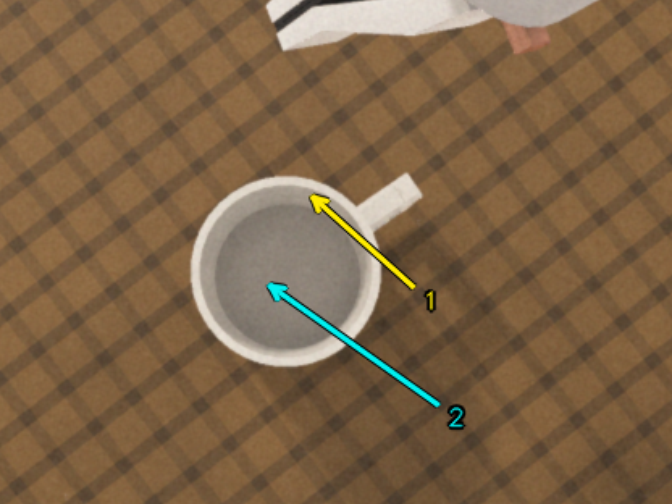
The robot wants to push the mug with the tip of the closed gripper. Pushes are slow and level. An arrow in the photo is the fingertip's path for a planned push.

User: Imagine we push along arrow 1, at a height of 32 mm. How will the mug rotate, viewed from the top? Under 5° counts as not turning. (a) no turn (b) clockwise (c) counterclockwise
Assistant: c
